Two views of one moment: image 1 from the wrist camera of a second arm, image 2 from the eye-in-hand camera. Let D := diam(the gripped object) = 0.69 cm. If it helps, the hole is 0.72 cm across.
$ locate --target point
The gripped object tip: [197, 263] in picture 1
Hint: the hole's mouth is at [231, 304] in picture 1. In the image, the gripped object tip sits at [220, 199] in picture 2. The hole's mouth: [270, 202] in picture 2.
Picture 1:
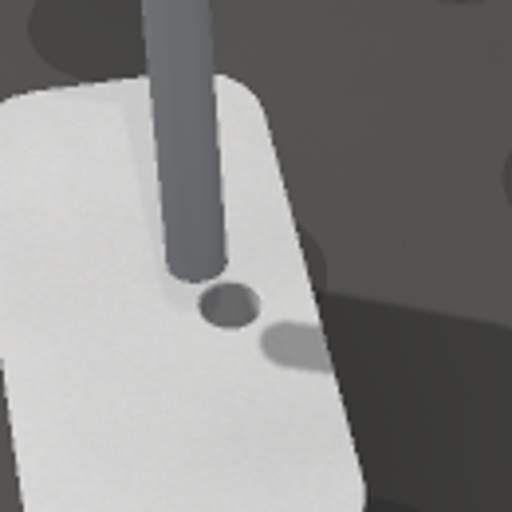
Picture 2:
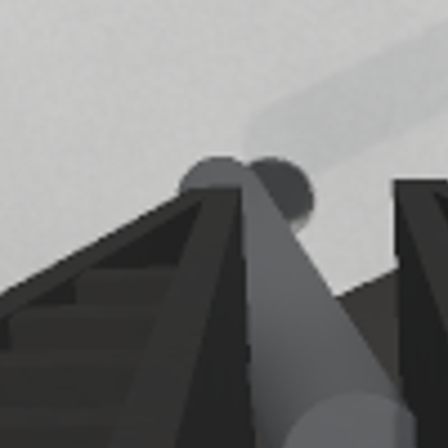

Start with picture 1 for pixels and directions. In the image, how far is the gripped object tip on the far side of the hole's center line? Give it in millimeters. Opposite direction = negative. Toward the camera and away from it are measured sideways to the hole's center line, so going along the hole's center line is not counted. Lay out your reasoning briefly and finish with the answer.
Picture 1: tip at [197, 263], hole at [231, 304]
Picture 2: tip at [220, 199], hole at [270, 202]
Let g be the gap along the axis, d the offset away from picture 1's camera, and s the offset to the right in picture 1
s ≈ -3.7 mm
In picture 1 it looks 4.8 mm out along the axis: 0.67 g + 0.74 d + 0.01 s = 4.8
In picture 2 it looks -4.0 mm across the axis (right is positive): 0.93 d + 0.37 s = -4.0
Solving: g = 10.3 mm, d = -2.8 mm
Answer: -2.8
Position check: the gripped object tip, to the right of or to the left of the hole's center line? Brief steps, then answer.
Tip at [197, 263], hole at [231, 304]
Gap along the axis ≈ 10.2 mm
Pushed straight in, it lands at [201, 323]
Its miss has a component of 31.4 px left
Scale that way ≈ 8.57 px/mm
Offset = 31.4 / 8.57 = 3.7 mm
Answer: left
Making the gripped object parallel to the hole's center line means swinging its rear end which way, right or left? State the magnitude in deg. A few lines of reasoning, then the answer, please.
Tip at [197, 263]
30 mm back along its center line: [178, 39]
If it were straight, that would be at [183, 62]
The difference has a component of 4.2 px left
At about 9.7 px/mm, that's 4.2 / 9.7 = 0.4 mm
Its rear end leans asin(0.4 / 30) = 1° that way, so its tip points right
Answer: right, 1°
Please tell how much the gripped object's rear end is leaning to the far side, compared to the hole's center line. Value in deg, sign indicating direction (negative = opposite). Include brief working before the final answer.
If it were straight, the gripped object would be seen about 43° from end-on
It's seen about 51° from end-on
Its rear end leans 51 - 43 = 8° to the far side, so its tip points to the near side
Answer: 8
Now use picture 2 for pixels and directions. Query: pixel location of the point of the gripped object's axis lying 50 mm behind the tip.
[295, 347]
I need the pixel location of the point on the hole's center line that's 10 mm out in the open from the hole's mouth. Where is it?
[268, 230]
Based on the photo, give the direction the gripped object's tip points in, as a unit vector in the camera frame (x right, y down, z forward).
[-0.18, 0.01, 0.98]
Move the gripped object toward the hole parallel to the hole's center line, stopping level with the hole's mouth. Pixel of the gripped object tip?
[224, 172]
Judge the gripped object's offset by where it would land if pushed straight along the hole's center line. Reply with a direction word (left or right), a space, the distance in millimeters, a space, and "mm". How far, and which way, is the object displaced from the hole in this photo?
left 3.8 mm
